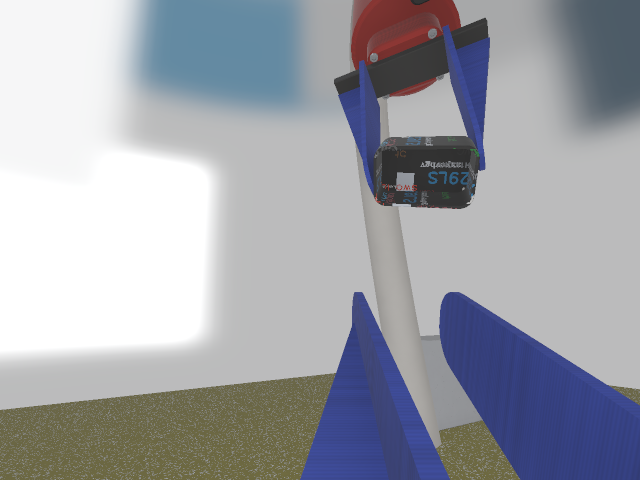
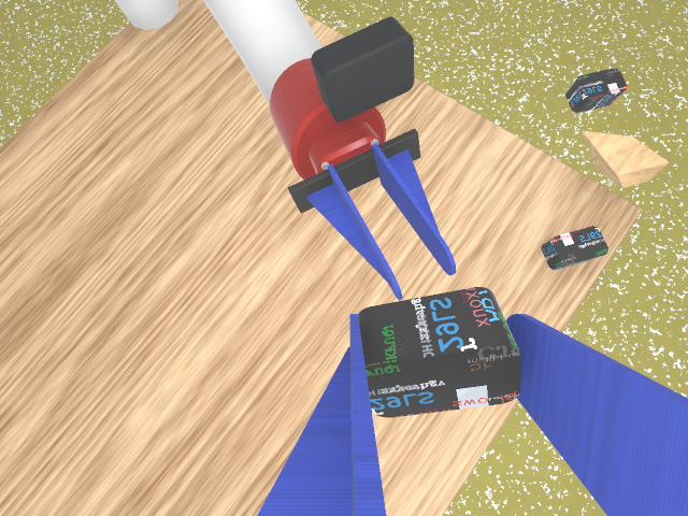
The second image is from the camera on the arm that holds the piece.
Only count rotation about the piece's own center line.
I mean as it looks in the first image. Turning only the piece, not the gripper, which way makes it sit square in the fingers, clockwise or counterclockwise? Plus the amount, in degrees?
counterclockwise, 16°
